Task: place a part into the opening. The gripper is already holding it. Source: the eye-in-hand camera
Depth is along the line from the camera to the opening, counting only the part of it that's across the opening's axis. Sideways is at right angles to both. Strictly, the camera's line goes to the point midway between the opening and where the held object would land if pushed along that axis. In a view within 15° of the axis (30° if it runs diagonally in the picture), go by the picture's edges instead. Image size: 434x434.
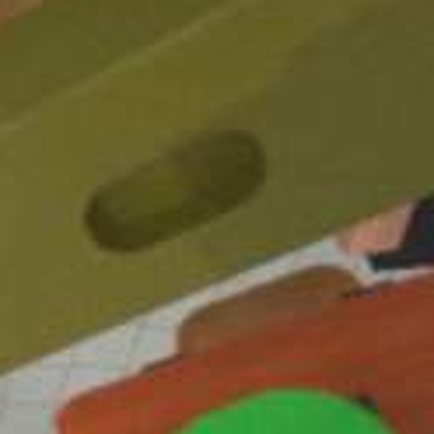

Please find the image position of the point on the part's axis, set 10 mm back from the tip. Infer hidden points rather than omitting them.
(276, 367)
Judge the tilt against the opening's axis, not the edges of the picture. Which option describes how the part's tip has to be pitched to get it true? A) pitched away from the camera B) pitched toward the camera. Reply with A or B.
B
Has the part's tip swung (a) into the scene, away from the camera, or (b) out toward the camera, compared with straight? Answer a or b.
a
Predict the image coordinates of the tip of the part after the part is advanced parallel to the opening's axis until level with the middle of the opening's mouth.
(215, 190)
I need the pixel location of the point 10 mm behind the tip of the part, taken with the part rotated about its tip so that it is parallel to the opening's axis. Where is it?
(288, 369)
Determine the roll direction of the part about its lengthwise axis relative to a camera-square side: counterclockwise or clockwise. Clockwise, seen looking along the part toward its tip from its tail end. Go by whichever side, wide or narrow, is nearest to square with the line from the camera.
Counterclockwise
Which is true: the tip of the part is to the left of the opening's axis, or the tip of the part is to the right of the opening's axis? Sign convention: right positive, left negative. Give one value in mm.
6
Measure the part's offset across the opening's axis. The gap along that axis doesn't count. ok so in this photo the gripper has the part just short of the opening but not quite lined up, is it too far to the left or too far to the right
too far to the right
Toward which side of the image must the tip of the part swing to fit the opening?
Left
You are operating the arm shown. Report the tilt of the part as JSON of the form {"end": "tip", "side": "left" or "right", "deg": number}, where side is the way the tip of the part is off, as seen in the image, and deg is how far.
{"end": "tip", "side": "right", "deg": 7}
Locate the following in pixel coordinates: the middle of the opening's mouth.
(173, 194)
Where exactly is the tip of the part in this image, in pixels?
(266, 317)
